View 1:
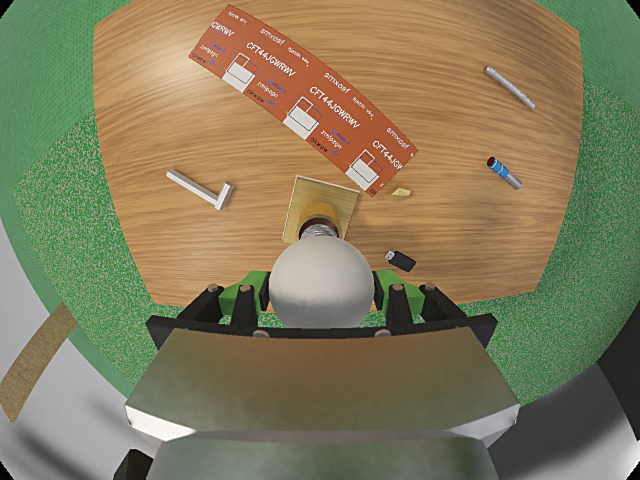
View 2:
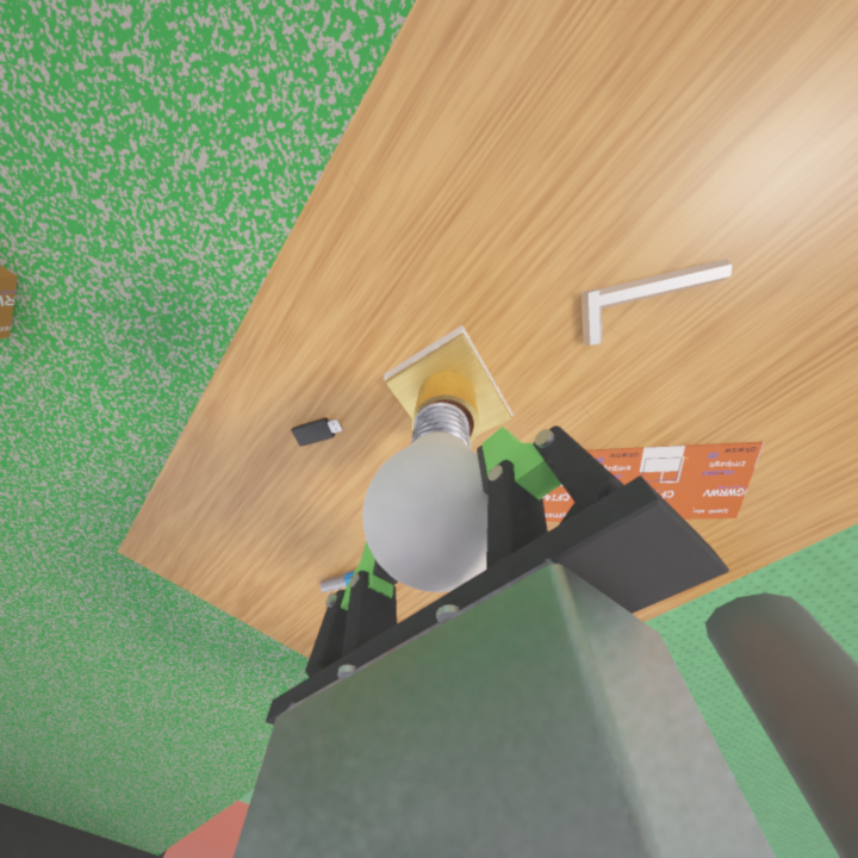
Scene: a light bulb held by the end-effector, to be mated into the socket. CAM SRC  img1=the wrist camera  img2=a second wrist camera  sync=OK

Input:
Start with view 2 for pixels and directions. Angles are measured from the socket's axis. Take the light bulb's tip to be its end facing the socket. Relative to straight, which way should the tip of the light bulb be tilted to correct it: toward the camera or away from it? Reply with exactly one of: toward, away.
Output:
away
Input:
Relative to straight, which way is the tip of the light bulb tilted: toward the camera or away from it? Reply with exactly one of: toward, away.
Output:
toward
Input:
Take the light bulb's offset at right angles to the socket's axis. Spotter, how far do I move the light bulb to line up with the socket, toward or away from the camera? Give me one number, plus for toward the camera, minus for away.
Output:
-1.3 mm
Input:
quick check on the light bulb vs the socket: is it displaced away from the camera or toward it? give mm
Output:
toward the camera, 1.3 mm
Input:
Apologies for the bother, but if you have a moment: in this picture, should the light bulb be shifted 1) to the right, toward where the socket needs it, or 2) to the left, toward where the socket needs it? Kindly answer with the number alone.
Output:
1
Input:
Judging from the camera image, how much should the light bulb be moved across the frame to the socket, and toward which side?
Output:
1.9 mm toward the right
